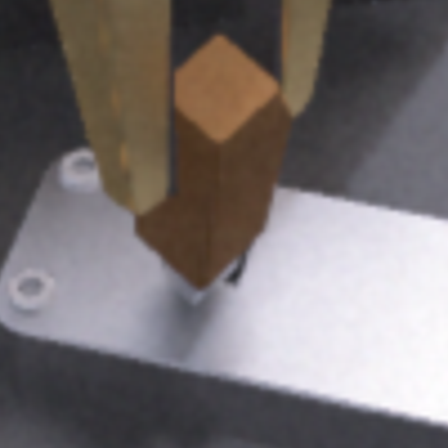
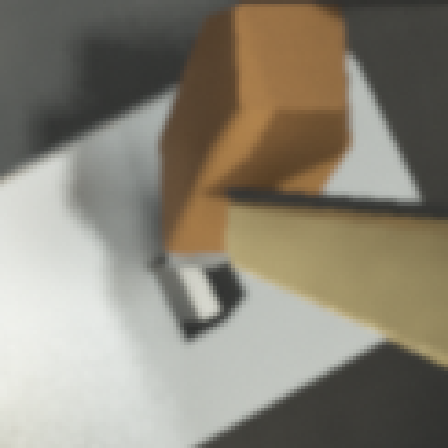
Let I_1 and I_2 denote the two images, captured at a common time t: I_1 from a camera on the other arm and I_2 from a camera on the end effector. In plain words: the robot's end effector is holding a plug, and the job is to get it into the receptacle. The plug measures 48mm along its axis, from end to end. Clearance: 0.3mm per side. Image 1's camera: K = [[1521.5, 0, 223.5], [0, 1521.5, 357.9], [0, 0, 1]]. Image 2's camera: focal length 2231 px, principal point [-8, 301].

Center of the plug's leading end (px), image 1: [195, 267]
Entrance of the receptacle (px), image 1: [216, 255]
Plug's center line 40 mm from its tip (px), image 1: [214, 123]
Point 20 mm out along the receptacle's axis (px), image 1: [219, 147]
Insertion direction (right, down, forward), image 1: [-0.02, 0.59, 0.81]
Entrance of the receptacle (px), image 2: [200, 286]
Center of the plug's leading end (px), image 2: [202, 228]
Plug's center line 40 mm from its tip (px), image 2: [273, 90]
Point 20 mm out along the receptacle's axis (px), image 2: [286, 274]
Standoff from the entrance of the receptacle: 0.33 cm
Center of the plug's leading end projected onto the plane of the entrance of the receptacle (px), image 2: [189, 231]
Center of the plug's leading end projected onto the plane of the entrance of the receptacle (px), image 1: [194, 283]
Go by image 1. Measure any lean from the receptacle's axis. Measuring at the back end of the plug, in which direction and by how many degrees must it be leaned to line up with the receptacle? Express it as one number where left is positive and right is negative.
+3°
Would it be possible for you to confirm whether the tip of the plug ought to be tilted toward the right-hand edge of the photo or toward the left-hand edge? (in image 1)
It ought to be tilted toward the right-hand edge.
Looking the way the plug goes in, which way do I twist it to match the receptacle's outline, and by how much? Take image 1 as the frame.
Counterclockwise, 28°
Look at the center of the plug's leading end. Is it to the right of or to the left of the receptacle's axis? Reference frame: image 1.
Left
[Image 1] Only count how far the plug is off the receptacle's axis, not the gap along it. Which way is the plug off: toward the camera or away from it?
Toward the camera, 4.8 mm.
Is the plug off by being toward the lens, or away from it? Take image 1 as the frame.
Toward the lens, 4.8 mm.
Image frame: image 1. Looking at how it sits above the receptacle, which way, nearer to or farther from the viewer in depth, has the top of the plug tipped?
Toward the viewer
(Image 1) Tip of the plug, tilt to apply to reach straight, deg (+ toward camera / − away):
18°
